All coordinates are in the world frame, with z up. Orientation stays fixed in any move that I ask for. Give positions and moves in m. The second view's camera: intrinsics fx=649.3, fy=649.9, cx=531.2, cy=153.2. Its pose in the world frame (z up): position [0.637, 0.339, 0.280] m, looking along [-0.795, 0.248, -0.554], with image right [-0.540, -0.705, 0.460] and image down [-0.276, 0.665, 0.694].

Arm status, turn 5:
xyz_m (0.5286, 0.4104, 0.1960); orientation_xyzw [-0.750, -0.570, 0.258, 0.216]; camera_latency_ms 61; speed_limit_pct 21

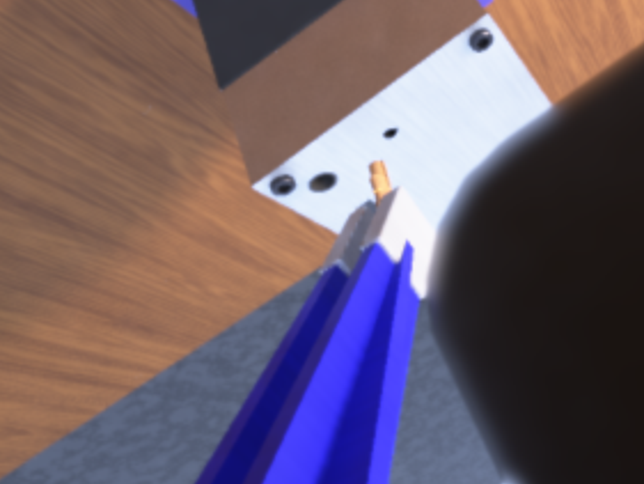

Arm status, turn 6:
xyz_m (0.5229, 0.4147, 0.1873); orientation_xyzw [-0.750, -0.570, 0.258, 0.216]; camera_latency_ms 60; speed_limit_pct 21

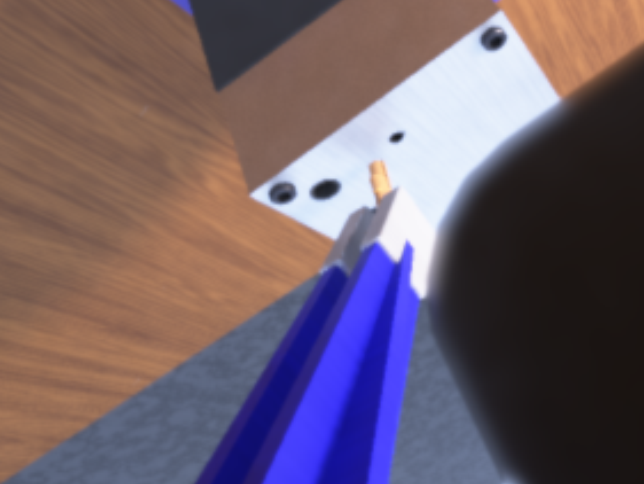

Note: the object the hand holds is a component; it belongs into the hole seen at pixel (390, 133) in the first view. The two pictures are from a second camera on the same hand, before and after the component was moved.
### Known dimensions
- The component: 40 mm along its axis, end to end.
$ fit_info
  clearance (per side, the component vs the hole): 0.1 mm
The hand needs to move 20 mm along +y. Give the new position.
(0.5229, 0.4347, 0.1873)
